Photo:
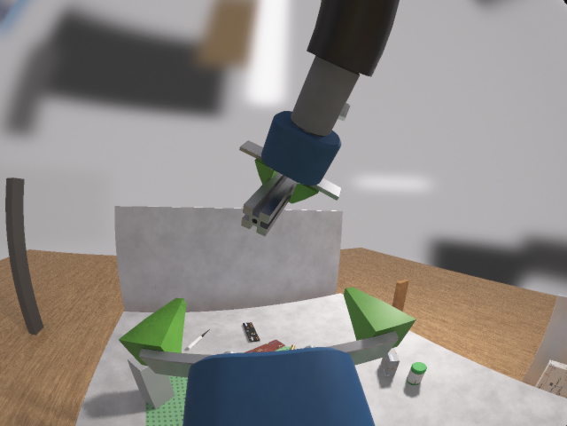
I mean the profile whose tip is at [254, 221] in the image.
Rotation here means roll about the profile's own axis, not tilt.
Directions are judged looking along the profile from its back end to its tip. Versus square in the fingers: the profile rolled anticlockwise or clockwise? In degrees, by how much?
clockwise, 8°
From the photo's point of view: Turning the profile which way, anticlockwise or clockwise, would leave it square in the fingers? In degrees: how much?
clockwise, 8°
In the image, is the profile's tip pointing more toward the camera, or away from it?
toward
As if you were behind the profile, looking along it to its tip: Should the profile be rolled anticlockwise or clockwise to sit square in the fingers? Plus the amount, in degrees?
anticlockwise, 8°
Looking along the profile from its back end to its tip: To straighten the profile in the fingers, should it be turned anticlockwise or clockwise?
anticlockwise
